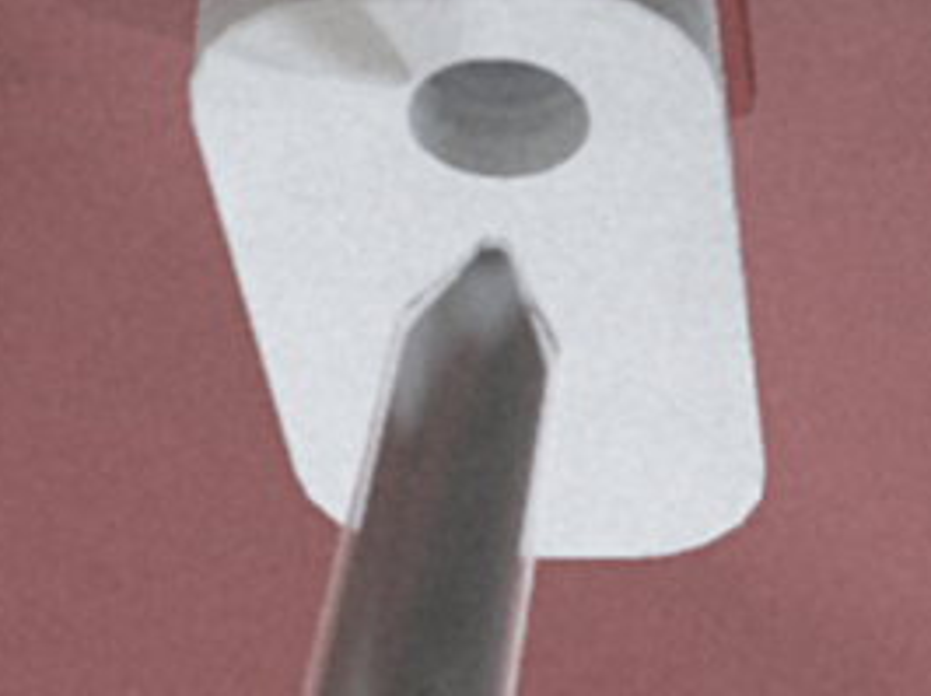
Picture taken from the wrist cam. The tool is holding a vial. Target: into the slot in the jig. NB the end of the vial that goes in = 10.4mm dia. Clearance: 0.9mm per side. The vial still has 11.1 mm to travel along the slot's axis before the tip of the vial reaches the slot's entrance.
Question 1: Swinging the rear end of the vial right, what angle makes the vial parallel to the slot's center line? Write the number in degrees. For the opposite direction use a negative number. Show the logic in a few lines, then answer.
Tip at (496, 251)
30 mm back along its center line: (423, 616)
If it were straight, that would be at (500, 684)
The difference has a component of 75.8 px left
At about 18.86 px/mm, that's 75.8 / 18.86 = 4.0 mm
Its rear end leans asin(4.0 / 30) = 8° that way, so its tip points right
Final answer: 8
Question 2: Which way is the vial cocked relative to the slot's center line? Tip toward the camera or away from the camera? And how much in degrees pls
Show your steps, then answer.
Tip at (496, 251)
30 mm back along its center line: (423, 616)
If it were straight, that would be at (500, 684)
The difference has a component of 50.2 px toward the camera
At about 10.14 px/mm, that's 50.2 / 10.14 = 5.0 mm
Its rear end leans asin(5.0 / 30) = 10° that way, so its tip points away from the camera
Final answer: Away, 10 degrees
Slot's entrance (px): (497, 119)
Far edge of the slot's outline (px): (498, 179)
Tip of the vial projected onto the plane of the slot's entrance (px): (495, 120)
